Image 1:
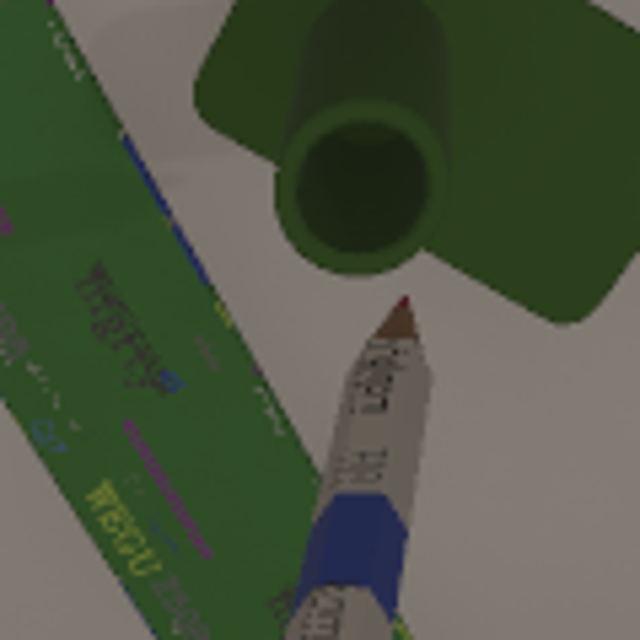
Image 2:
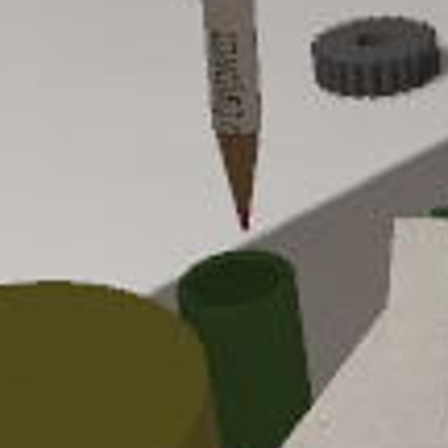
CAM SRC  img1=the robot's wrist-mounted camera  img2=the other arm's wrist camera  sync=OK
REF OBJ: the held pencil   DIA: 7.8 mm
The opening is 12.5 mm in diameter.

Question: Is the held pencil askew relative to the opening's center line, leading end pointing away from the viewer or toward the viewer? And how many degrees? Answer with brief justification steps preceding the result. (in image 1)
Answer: If it were straight, the held pencil would be seen about 20° from end-on
It's seen about 22° from end-on
Its tail end leans 22 - 20 = 2° away from the viewer, so its leading end points toward the viewer
Answer: toward, 2 degrees
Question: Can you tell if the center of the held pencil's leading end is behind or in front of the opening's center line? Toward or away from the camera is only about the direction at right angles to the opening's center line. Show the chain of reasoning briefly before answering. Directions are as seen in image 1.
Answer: Image 1: leading end at (404, 299), opening at (361, 191)
Image 2: leading end at (245, 231), opening at (235, 279)
Let g be the gap along the axis, d the offset away from image 1's camera, and s the offset to the right in image 1
s ≈ 4.8 mm
In image 1 it looks 9.8 mm out along the axis: 0.3 g + 0.95 d - 0.04 s = 9.8
In image 2 it looks 6.6 mm out along the axis: 0.86 g + 0.4 d + 0.32 s = 6.6
Solving: g = 1.2 mm, d = 10.1 mm
Answer: behind
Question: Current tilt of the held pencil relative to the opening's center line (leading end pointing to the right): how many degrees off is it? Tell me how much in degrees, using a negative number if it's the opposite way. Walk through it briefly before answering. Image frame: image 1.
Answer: Leading end at (404, 299)
50 mm back along its center line: (356, 548)
If it were straight, that would be at (396, 530)
The difference has a component of 38.7 px to the left
At about 12.84 px/mm, that's 38.7 / 12.84 = 3.0 mm
Its tail end leans asin(3.0 / 50) = 3° that way, so its leading end points to the right
Answer: 3
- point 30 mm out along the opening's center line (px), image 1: (350, 304)
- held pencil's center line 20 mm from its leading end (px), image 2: (236, 106)
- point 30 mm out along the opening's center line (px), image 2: (204, 82)
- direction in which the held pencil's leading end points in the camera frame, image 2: [0.02, 0.89, 0.45]
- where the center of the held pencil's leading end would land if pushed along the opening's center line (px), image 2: (246, 238)
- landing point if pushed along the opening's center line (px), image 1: (404, 295)
